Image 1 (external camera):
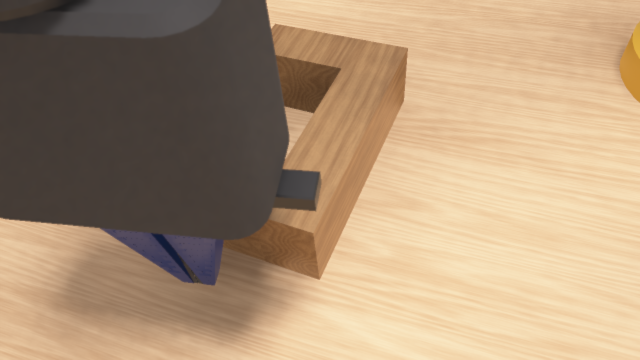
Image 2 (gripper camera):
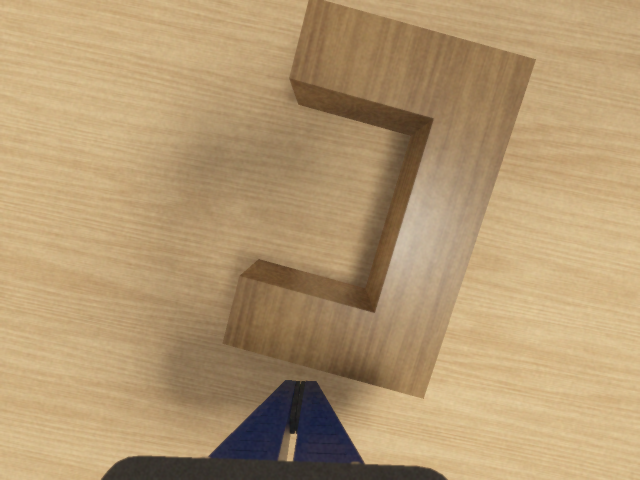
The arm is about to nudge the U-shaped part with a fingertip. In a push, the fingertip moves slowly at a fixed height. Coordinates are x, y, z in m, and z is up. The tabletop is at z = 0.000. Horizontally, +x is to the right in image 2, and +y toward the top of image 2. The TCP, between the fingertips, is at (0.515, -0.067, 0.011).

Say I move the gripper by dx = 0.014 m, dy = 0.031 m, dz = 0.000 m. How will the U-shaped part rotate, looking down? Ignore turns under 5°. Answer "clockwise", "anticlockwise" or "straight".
straight
